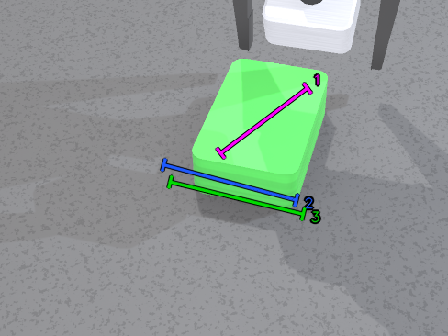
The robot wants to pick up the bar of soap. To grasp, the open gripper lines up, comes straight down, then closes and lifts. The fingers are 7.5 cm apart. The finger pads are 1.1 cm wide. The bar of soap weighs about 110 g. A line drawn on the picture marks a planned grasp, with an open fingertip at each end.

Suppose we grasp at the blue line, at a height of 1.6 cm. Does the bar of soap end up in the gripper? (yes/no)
no
